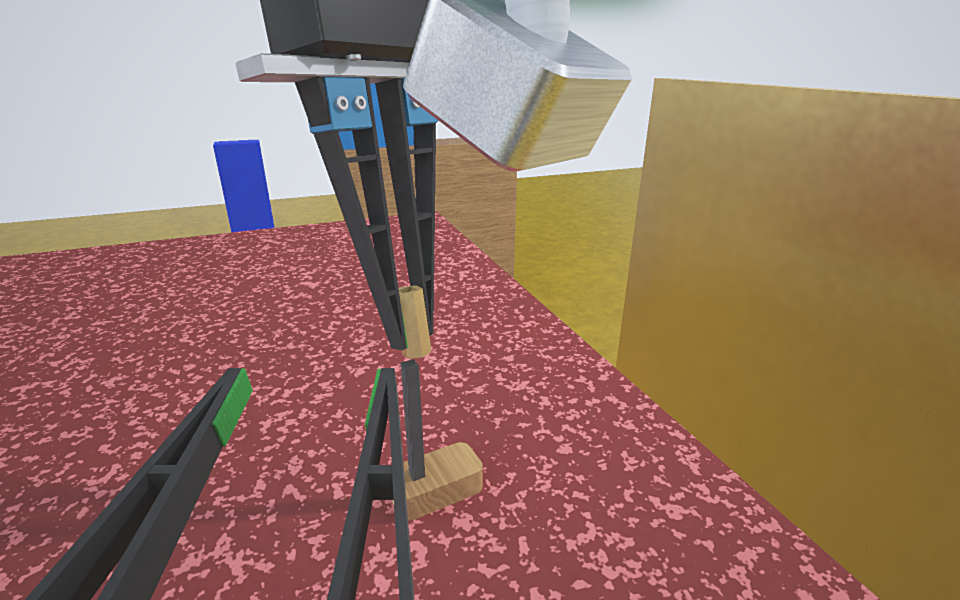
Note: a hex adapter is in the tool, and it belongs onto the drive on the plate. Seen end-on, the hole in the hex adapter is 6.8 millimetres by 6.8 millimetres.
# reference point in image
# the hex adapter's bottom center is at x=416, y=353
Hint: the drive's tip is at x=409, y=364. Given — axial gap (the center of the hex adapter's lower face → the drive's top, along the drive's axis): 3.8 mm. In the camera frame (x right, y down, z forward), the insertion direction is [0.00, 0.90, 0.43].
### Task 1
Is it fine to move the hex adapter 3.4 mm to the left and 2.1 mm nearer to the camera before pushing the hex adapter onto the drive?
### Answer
No. Swing the hex adapter's back end 4.9° to the right and 8.9° nearer to the camera, pivoting on its bottom. Roll it 2.3° clockwise, as seen from its back end. Then make that move, and guide it straight on.
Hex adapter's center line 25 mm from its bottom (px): x=408, y=299
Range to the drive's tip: 23.1 cm
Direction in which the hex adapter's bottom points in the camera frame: [0.11, 0.95, 0.30]
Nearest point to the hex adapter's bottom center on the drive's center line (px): x=409, y=356
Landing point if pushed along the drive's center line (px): x=417, y=360
